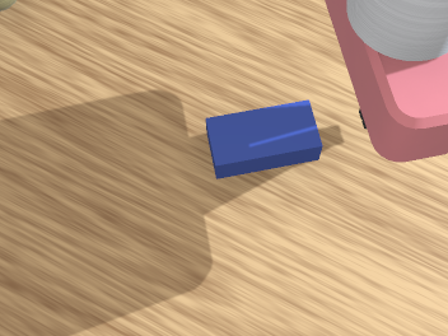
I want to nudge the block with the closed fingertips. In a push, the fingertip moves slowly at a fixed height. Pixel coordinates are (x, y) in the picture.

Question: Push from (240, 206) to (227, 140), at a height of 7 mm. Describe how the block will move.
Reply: It slides, and turns clockwise by about 40° (seen from above).
